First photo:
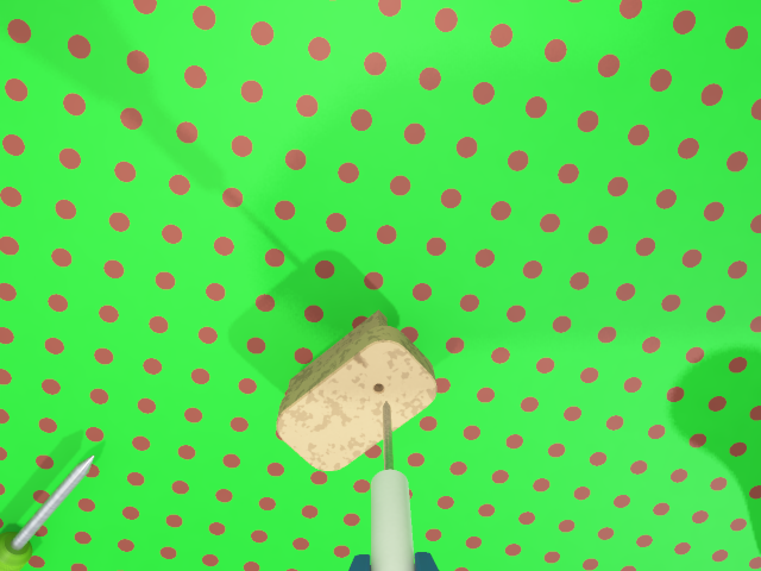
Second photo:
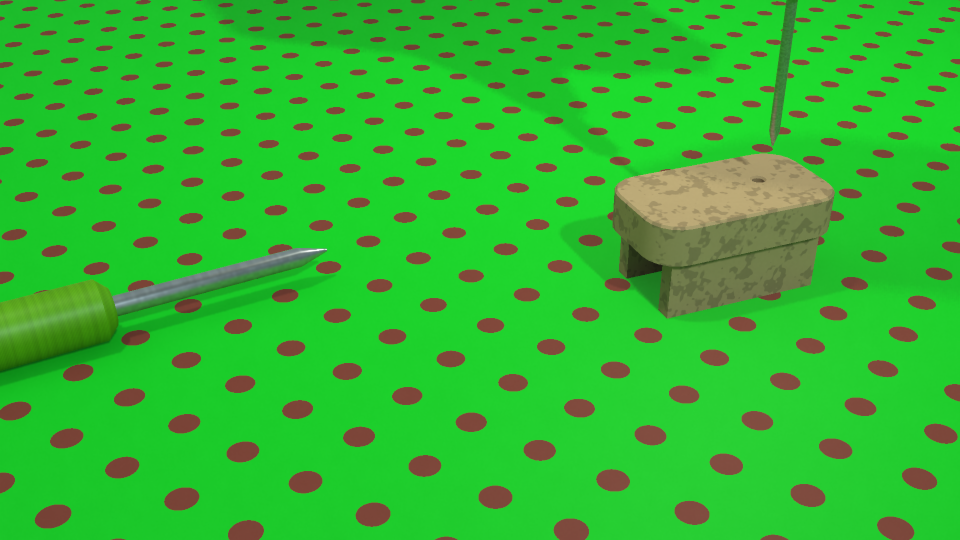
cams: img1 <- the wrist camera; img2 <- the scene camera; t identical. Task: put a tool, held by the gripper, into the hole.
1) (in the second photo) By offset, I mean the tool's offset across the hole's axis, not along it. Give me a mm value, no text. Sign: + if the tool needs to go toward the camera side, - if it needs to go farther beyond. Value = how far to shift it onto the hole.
1
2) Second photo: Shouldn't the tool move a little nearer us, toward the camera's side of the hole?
Yes
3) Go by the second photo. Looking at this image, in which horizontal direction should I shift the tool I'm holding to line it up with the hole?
To the left.
